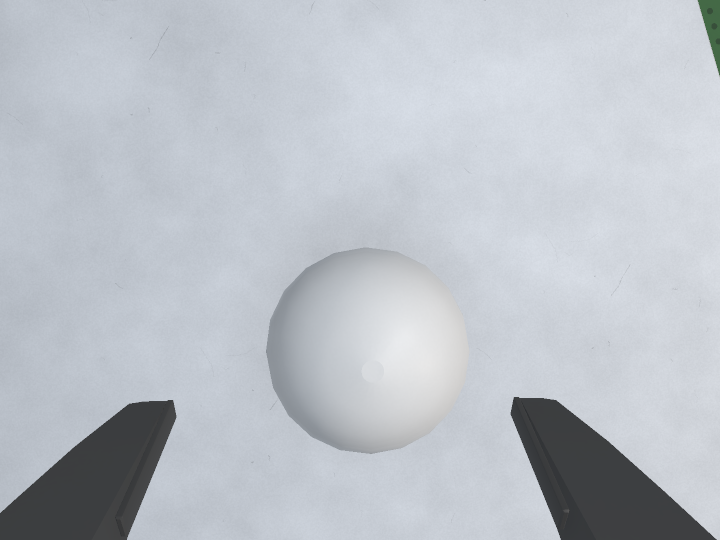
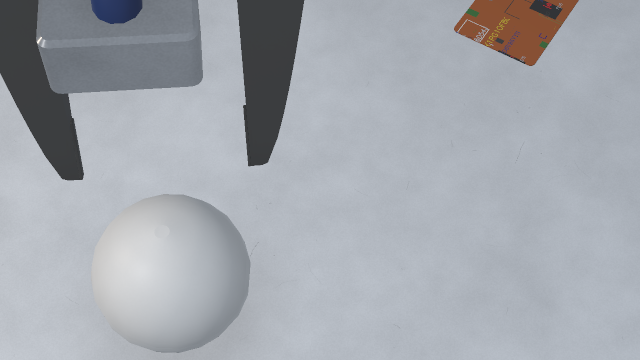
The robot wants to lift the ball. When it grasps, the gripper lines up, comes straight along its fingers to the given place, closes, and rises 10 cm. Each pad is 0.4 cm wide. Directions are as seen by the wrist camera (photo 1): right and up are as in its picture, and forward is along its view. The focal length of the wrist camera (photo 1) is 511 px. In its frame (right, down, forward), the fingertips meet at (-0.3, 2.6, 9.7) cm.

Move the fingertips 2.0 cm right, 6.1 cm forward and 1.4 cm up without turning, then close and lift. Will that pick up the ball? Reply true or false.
false

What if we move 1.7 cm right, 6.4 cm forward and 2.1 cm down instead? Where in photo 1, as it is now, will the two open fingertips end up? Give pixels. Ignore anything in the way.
(302, 420) and (504, 418)

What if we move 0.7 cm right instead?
(214, 406) and (550, 403)

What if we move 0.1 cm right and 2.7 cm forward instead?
(221, 377) and (484, 375)
